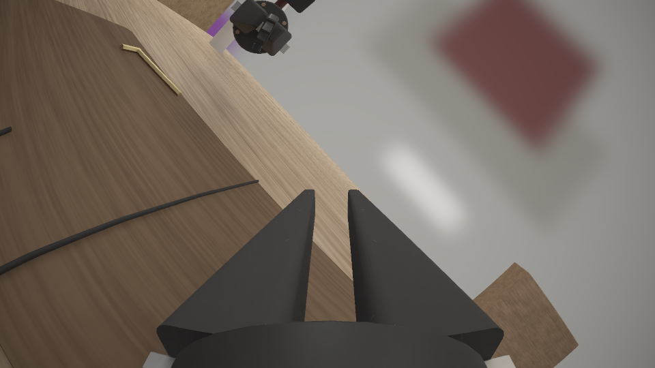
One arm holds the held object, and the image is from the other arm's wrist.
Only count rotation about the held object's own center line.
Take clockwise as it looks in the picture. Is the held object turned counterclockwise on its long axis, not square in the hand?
Yes
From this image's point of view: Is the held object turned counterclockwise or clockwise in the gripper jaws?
Counterclockwise
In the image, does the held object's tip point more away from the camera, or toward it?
Toward
